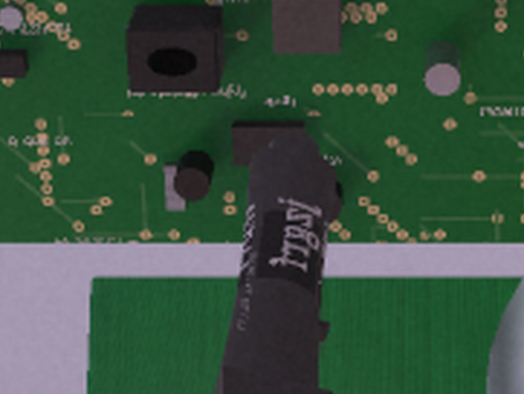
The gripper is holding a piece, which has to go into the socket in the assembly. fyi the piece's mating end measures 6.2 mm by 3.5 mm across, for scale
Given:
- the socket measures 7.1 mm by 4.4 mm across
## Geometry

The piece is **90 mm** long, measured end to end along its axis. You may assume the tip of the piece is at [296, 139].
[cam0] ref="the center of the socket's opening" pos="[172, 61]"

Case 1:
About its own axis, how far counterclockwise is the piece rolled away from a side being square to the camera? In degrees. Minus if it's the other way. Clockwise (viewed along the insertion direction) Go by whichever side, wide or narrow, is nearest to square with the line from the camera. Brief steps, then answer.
Across its leading end, its midline runs from [280, 135] to [313, 143]
Square to the camera, that would run from [280, 137] to [313, 141]
So it's rolled about 9° clockwise
=> -9

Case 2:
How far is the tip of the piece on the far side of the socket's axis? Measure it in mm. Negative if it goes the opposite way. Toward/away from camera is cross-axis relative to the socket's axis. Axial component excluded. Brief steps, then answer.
Leading end at [296, 139], socket at [172, 61]
Gap along the axis ≈ 24.0 mm
Pushed straight in, it lands at [308, 58]
Its miss has a component of 32.8 px to the near side
Scale that way ≈ 6.56 px/mm
Offset = 32.8 / 6.56 = 5.0 mm
=> -5.0

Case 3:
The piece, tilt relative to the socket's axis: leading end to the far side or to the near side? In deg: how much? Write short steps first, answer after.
If it were straight, the piece would be seen about 28° from end-on
It's seen about 30° from end-on
Its back end leans 30 - 28 = 2° to the far side, so its leading end points to the near side
=> Near side, 2°

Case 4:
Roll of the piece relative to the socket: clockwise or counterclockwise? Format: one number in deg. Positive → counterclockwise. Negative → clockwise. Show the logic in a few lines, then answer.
Across its leading end, its midline runs from [280, 135] to [313, 143]
Matched to the socket, that would run from [280, 139] to [313, 139]
So it's rolled about 17° clockwise
=> -17

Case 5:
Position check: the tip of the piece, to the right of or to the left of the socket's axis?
Right

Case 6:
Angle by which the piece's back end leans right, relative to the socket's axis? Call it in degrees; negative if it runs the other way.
1
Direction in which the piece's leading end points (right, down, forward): [-0.01, -0.40, 0.92]
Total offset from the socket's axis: 18.8 mm
